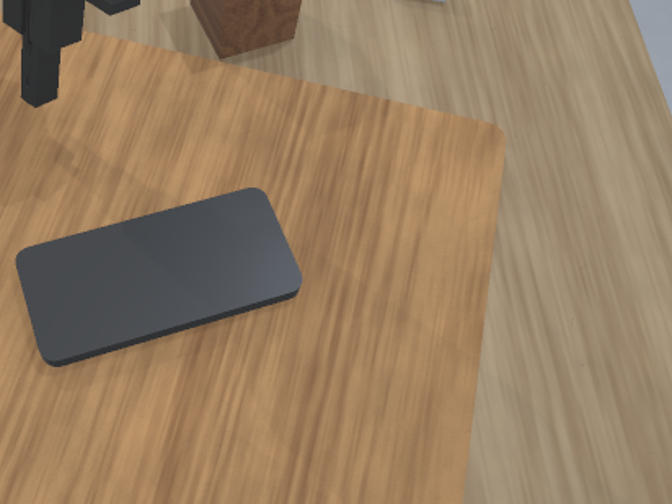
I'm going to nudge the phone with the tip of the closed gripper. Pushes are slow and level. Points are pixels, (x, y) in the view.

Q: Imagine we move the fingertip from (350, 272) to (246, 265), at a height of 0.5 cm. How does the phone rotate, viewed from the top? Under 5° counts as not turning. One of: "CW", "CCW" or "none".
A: none
